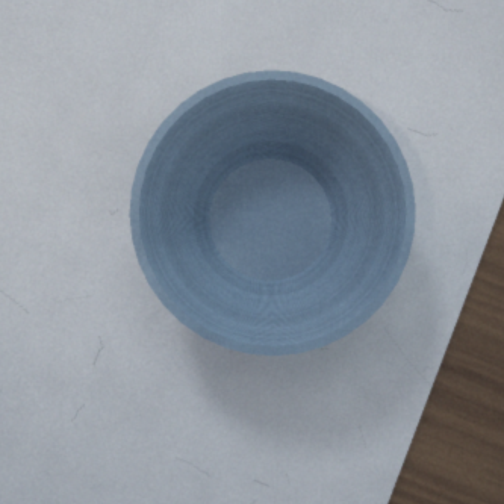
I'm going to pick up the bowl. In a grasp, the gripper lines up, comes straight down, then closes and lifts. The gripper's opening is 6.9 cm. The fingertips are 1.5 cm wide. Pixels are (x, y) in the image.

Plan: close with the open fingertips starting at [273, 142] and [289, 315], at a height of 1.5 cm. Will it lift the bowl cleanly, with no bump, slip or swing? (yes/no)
no
